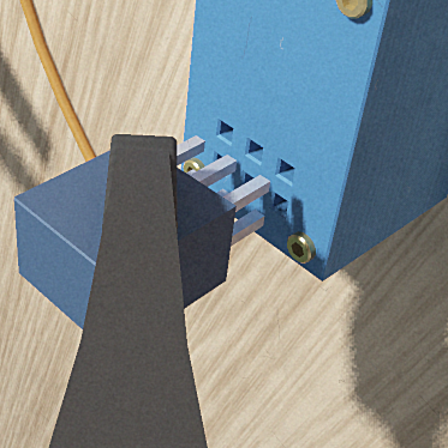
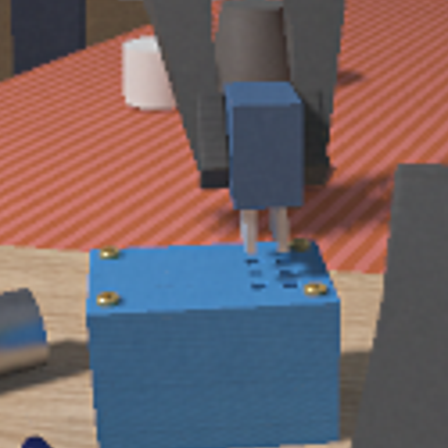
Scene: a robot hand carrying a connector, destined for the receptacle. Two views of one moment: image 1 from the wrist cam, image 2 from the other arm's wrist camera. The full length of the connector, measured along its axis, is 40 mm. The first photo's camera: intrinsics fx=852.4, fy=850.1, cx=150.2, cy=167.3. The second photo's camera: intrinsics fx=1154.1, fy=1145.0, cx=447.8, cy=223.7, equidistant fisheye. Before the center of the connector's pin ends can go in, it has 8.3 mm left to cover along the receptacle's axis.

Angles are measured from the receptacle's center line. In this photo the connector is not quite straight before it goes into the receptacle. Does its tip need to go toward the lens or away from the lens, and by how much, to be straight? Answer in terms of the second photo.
Away from the lens, 2°

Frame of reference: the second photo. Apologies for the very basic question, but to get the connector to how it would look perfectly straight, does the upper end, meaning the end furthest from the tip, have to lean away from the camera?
No

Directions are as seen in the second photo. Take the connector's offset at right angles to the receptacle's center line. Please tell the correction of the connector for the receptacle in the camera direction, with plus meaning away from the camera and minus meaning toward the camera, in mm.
-1.6 mm

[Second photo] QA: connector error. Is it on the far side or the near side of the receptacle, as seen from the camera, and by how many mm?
Far side, 1.6 mm

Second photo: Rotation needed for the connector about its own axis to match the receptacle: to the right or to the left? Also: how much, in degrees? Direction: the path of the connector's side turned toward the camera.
1° left
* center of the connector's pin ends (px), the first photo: (229, 180)
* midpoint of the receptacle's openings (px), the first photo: (251, 168)
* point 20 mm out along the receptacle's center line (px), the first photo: (175, 208)
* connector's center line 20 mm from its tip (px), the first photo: (150, 225)
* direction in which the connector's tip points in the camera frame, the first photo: [0.73, -0.38, 0.57]
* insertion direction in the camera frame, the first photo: [0.76, -0.37, 0.54]
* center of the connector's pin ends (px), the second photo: (263, 240)
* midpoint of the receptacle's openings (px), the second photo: (272, 271)
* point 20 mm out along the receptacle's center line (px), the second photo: (272, 200)
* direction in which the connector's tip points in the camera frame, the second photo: [-0.04, 0.94, 0.33]
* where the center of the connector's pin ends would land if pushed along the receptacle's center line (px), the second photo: (263, 269)
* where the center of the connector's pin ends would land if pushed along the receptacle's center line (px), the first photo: (259, 163)

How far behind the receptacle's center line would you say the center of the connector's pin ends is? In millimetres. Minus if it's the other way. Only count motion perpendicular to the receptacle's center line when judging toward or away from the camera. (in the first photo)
-2.9

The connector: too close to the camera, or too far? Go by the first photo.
Too close
